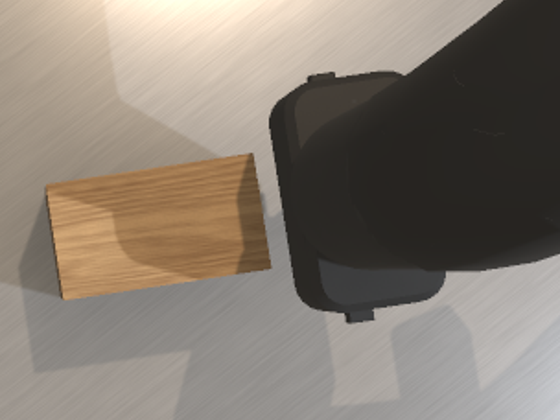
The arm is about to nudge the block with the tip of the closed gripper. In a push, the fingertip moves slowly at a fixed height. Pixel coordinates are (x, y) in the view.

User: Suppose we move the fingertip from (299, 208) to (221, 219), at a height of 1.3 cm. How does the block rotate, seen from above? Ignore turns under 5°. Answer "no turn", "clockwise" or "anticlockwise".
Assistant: no turn
